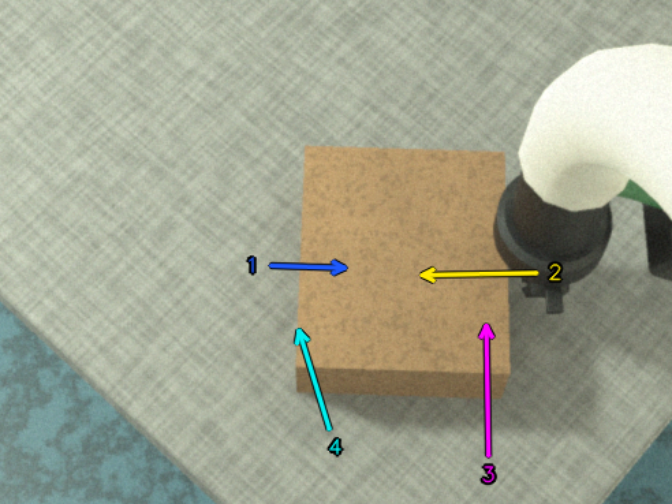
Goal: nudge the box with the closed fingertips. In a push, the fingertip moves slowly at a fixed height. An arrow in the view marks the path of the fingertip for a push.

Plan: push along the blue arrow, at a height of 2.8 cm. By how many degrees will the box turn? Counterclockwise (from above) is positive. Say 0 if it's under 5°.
0

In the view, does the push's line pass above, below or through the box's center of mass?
Through it

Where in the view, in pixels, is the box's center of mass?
(401, 270)

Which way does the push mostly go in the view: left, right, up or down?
right

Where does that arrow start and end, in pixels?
From (271, 265) to (344, 267)
